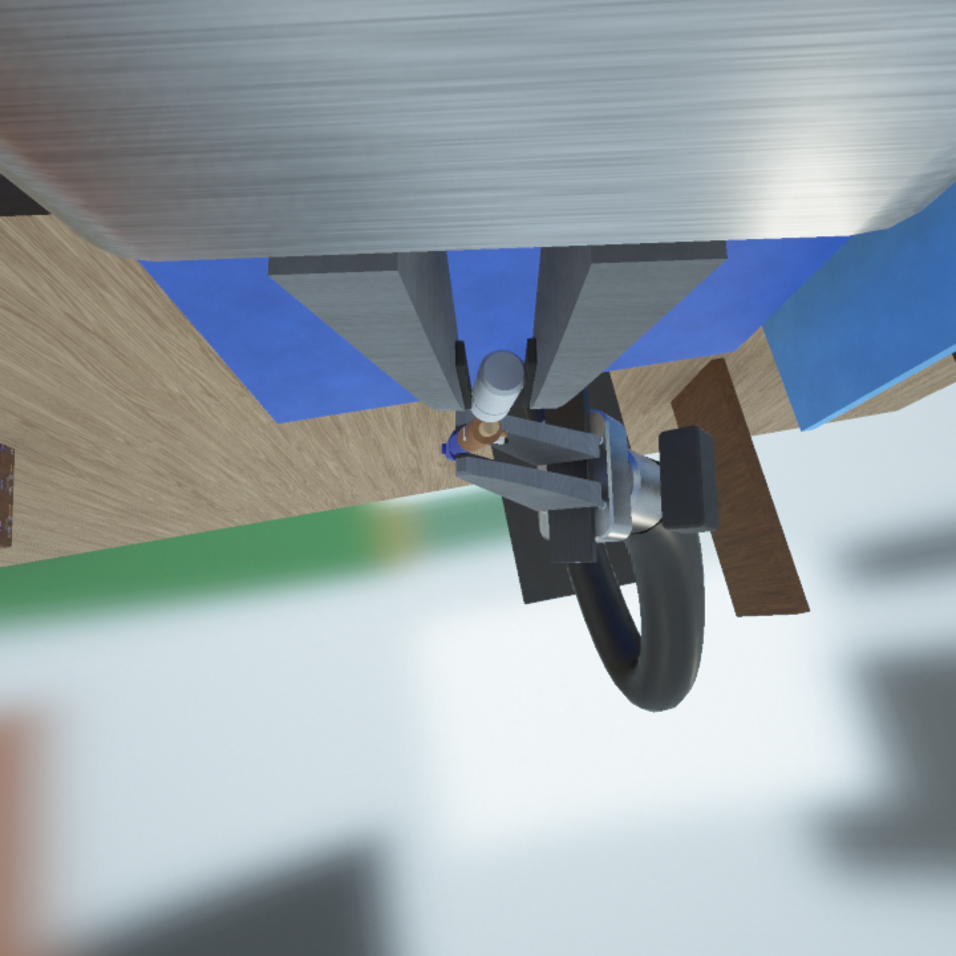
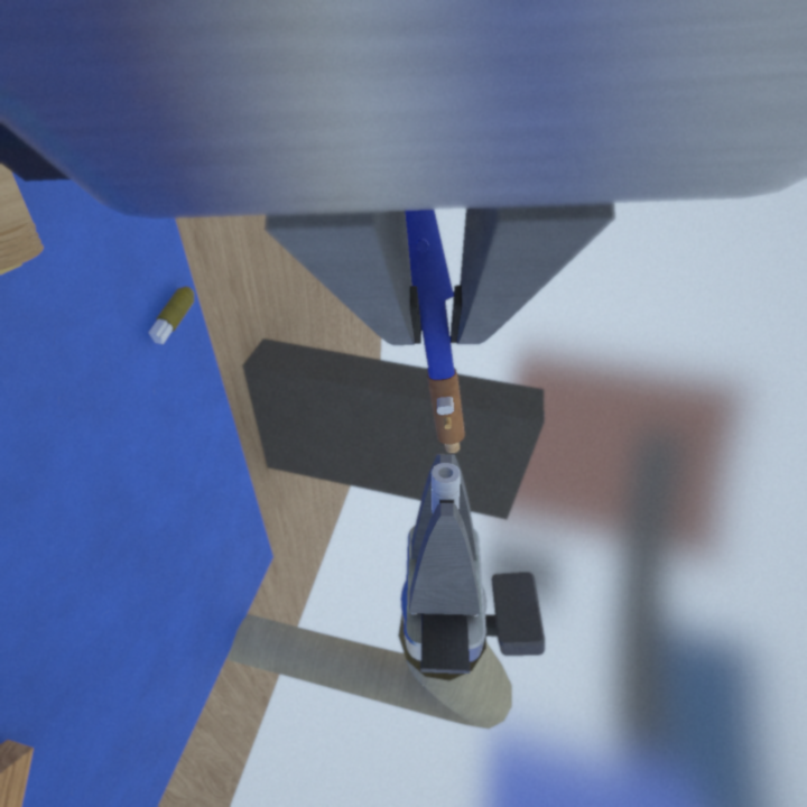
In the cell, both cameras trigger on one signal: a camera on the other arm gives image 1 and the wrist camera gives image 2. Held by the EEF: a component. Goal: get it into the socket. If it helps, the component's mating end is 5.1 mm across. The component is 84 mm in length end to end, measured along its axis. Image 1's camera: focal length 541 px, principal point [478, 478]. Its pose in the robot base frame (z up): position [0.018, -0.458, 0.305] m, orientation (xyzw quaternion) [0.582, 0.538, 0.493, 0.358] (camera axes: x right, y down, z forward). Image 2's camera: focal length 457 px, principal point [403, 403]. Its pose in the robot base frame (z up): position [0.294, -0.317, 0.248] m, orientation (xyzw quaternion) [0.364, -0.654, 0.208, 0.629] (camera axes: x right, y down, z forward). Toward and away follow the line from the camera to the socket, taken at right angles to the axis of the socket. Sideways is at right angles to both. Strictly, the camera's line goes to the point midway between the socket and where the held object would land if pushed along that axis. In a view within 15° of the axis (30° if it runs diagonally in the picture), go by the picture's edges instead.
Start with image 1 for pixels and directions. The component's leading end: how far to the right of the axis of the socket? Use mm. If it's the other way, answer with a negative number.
3.4
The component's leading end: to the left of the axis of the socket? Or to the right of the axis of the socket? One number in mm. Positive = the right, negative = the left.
3.4
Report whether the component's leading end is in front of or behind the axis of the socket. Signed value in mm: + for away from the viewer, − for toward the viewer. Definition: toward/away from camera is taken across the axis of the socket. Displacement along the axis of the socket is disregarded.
-0.9
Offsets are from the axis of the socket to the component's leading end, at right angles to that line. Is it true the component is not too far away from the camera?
Yes
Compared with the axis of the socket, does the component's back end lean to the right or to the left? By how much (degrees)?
left, 8°
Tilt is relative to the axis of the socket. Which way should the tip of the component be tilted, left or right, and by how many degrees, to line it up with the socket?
Left, 8 degrees
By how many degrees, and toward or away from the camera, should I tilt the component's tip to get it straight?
4 degrees, away from the camera.
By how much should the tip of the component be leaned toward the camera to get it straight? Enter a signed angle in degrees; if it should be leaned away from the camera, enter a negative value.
-4°
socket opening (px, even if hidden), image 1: [489, 402]
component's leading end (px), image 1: [491, 426]
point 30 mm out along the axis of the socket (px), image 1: [476, 430]
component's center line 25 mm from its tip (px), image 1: [474, 435]
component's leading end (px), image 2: [452, 448]
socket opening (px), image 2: [445, 472]
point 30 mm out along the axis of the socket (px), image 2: [446, 414]
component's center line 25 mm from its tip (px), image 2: [444, 391]
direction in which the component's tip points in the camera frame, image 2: [0.17, 0.82, 0.55]
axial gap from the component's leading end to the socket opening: 15.9 mm
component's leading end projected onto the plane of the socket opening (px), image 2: [451, 477]
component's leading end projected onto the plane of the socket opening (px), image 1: [499, 411]
